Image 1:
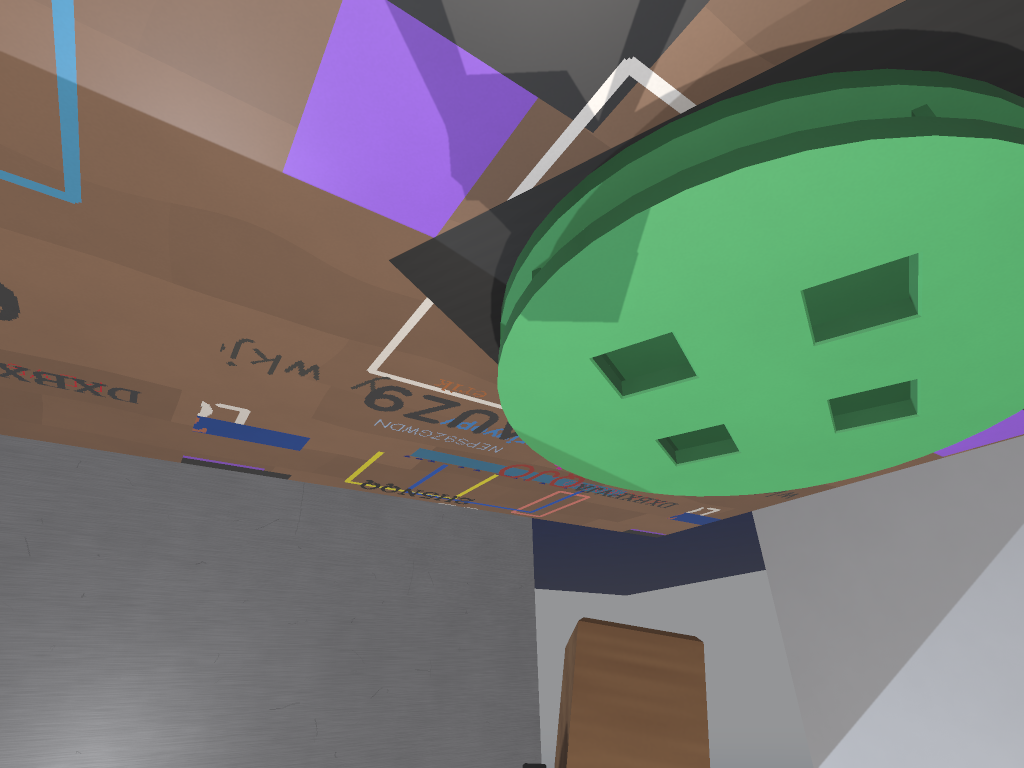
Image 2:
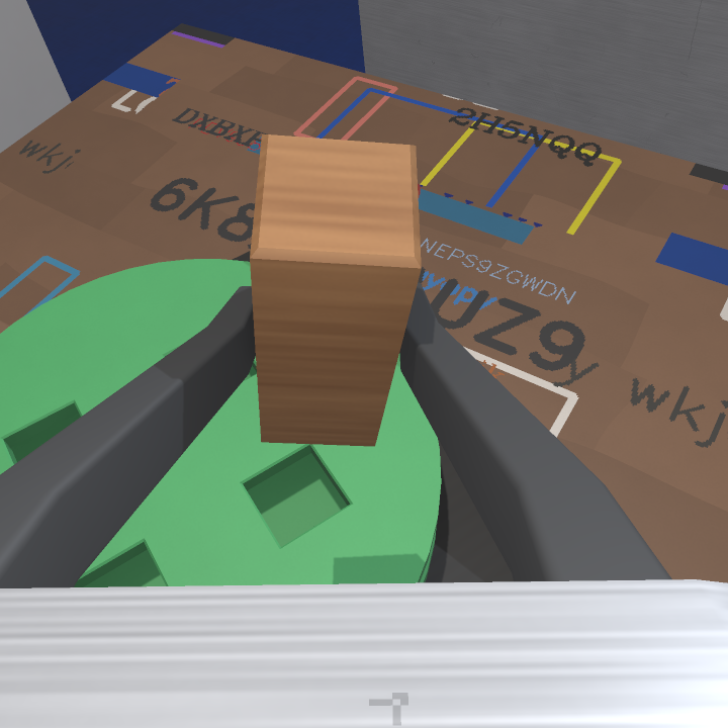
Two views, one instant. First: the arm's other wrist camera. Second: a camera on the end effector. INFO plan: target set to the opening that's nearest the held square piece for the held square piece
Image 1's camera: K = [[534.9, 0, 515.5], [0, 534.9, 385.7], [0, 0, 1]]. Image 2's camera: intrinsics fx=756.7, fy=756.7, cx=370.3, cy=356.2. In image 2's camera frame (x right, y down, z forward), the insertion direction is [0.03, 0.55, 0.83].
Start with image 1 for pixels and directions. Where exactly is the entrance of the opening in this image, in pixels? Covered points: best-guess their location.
(645, 368)
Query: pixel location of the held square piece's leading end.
(628, 639)
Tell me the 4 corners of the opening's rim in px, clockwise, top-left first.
(591, 359), (672, 333), (697, 377), (622, 397)
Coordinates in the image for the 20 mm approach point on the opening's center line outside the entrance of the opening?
(652, 419)
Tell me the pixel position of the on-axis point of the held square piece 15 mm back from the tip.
(626, 715)
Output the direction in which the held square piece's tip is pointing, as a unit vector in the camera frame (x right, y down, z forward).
[0.15, -0.78, 0.60]
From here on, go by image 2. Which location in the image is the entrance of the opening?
(295, 493)
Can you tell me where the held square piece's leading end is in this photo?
(320, 396)
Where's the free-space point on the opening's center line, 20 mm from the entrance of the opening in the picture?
(288, 467)
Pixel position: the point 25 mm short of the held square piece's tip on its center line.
(325, 341)
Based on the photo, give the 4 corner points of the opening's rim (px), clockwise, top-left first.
(242, 483), (309, 443), (350, 503), (280, 546)
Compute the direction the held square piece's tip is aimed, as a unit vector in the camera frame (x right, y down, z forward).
[-0.10, 0.50, 0.86]
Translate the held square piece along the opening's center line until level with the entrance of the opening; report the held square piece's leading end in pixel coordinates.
(341, 528)
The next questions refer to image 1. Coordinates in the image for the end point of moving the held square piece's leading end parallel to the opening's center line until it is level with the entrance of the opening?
(604, 342)
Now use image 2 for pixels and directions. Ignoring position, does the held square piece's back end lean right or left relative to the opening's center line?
right
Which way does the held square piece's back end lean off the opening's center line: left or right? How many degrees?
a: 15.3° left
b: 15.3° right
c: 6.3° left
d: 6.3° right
d
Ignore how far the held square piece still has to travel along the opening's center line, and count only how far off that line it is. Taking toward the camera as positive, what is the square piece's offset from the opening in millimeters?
16.1 mm
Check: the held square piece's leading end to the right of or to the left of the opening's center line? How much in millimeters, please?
right, 12.4 mm
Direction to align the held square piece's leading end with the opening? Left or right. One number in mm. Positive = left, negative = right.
12.4
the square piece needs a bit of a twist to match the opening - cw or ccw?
ccw
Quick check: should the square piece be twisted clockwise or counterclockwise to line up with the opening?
counterclockwise
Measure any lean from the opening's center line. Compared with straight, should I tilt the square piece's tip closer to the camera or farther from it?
Closer to the camera.
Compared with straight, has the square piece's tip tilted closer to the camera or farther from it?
Farther from the camera.
